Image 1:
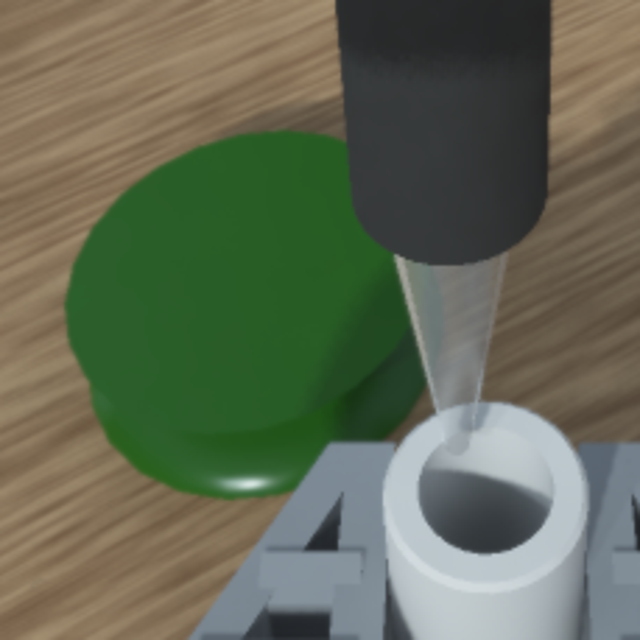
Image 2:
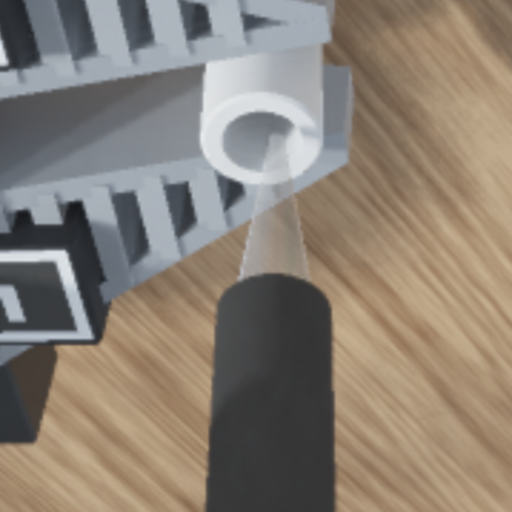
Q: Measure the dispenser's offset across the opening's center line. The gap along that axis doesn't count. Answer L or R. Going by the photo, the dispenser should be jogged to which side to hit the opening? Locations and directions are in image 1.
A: R

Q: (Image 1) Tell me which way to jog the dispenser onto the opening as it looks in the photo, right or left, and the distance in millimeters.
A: Right, 2 millimeters

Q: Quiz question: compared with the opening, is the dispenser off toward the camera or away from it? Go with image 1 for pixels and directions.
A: Away from it

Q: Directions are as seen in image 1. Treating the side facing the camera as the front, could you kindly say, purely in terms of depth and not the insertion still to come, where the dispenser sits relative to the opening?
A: Behind it

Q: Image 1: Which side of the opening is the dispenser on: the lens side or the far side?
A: the far side
